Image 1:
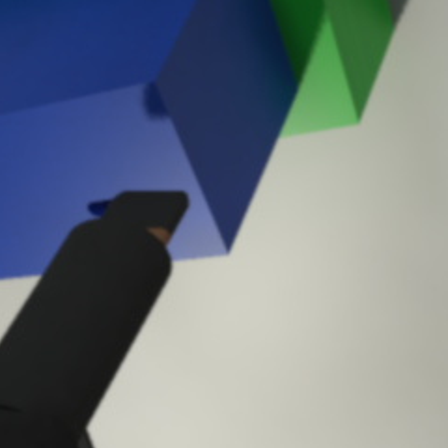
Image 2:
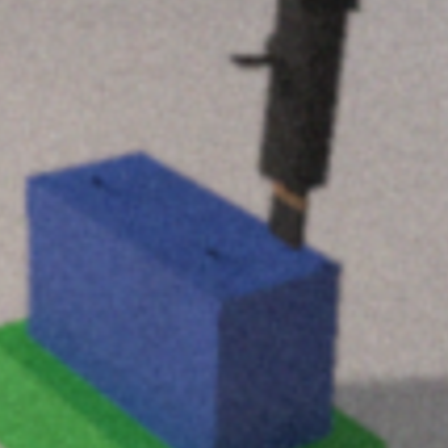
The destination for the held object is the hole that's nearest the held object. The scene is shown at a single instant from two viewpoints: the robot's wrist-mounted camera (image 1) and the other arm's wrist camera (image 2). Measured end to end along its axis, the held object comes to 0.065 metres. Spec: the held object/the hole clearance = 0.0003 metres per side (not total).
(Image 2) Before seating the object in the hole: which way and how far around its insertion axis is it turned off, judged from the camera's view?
clockwise 8°
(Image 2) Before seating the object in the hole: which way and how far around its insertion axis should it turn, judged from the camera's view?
counterclockwise 8°
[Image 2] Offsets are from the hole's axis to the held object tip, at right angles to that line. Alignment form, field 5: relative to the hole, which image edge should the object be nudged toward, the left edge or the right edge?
Left edge
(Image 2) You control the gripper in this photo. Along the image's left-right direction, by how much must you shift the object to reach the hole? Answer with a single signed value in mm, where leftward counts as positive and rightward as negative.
+10.4 mm
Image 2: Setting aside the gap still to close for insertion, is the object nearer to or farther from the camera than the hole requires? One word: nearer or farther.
nearer
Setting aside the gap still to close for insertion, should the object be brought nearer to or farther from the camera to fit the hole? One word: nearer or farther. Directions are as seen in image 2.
farther
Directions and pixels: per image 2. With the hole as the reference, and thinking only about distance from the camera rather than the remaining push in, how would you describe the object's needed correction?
Further from the camera
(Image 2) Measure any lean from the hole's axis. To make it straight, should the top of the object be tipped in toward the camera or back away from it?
It should be tipped 3 degrees in toward the camera.
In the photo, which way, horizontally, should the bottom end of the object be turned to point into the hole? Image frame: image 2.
Right
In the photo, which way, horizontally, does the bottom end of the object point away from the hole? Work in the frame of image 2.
Left
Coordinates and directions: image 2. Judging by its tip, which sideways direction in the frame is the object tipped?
Left
